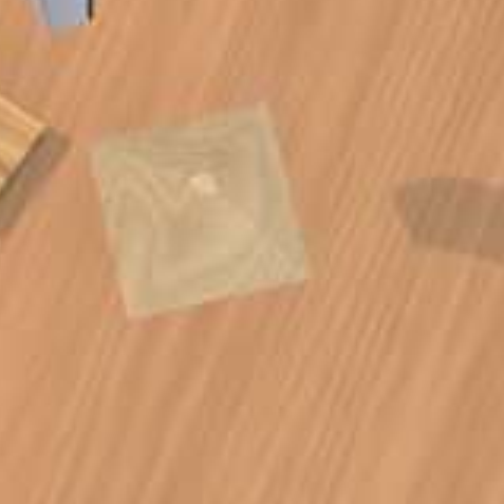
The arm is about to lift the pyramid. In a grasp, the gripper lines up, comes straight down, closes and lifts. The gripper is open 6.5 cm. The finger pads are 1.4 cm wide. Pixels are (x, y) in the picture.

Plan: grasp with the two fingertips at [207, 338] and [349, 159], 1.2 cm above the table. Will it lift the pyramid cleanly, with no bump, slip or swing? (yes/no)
no
